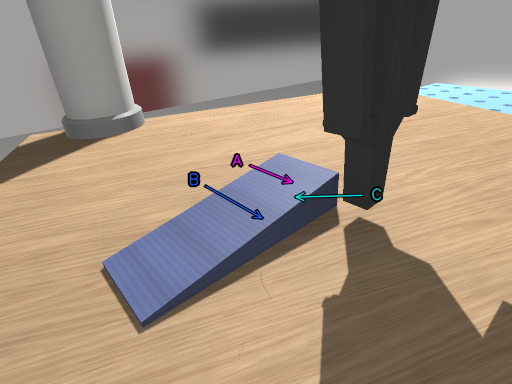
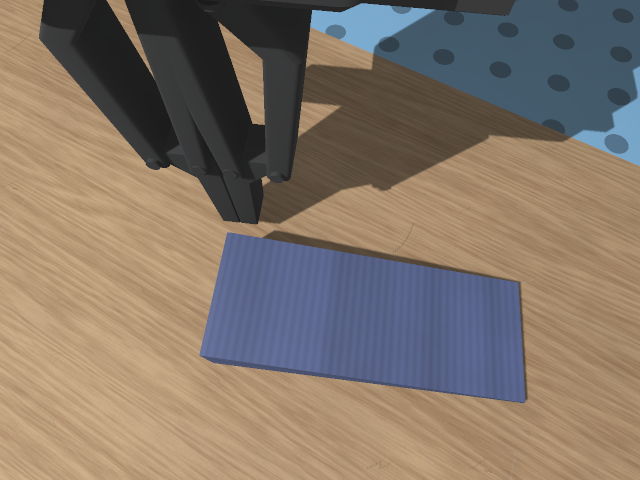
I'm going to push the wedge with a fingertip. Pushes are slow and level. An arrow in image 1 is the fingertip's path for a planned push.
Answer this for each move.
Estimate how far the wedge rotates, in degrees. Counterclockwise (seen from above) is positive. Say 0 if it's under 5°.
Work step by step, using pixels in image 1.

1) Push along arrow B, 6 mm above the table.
Center of mass: (252, 210)
Path: (205, 186) to (261, 217)
The line of the push goes through the center of mass.
That leaves almost no lever to turn it.
Answer: 0
